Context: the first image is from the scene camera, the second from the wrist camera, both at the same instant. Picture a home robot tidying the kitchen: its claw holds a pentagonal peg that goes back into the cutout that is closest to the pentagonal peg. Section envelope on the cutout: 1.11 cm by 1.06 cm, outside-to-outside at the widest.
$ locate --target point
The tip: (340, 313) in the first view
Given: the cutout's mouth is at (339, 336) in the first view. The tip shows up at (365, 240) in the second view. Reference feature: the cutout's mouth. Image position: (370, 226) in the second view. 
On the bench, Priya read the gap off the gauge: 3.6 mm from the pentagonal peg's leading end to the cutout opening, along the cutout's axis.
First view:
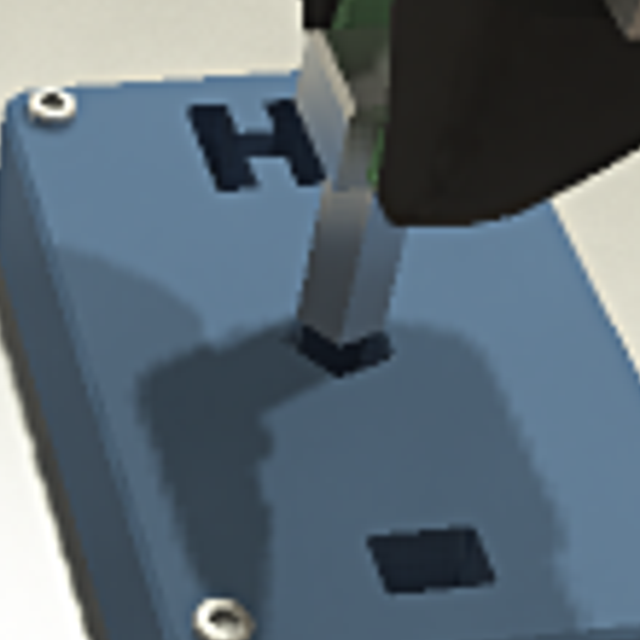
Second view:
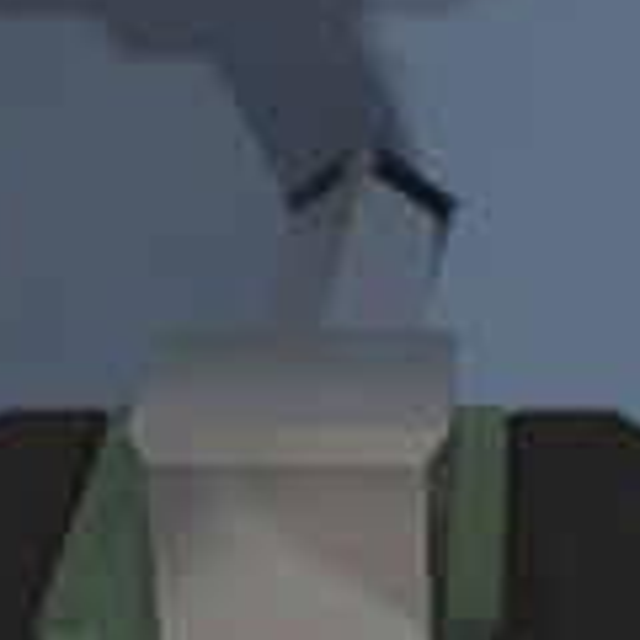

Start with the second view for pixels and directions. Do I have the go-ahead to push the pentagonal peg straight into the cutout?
No. Move the pentagonal peg 0.6 mm away from the viewer. Then push it straight in.
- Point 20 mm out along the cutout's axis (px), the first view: (370, 201)
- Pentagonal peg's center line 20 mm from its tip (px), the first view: (370, 176)
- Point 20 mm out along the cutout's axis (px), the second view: (338, 377)
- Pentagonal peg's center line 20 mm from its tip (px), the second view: (330, 400)
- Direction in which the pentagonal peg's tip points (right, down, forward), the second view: [0.00, -0.32, 0.95]
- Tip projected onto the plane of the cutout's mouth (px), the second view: (370, 217)
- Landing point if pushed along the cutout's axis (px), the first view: (334, 337)
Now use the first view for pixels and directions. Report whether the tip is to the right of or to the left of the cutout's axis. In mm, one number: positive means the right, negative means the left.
-0.5
